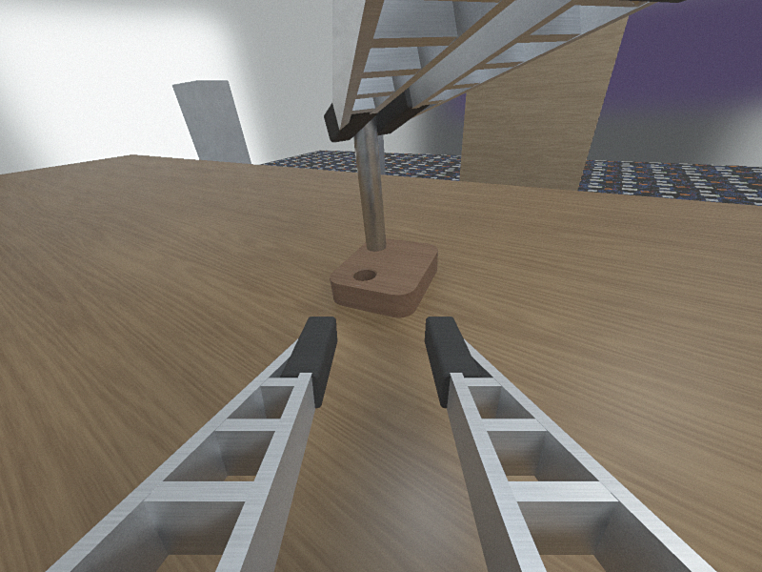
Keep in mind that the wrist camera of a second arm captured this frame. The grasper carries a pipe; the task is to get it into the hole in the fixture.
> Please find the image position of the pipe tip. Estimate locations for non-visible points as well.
[376, 246]
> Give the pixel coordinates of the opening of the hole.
[364, 274]
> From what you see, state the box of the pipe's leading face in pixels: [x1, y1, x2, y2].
[366, 242, 386, 251]
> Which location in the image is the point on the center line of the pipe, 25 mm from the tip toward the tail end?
[372, 204]
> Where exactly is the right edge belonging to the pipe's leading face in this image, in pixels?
[386, 245]
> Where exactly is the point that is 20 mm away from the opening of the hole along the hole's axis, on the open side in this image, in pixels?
[361, 241]
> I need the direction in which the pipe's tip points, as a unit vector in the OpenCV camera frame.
[0.08, 0.83, 0.55]
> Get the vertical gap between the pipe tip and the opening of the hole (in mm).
11.8 mm
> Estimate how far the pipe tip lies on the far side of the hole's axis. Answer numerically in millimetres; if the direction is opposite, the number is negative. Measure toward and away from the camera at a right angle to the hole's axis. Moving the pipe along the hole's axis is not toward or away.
9.6
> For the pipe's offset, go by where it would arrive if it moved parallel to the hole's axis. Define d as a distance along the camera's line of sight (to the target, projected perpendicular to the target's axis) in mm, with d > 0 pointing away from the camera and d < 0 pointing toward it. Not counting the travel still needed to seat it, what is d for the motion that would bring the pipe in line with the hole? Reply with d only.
-9.6
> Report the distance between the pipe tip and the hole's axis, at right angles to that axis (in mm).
12.6 mm
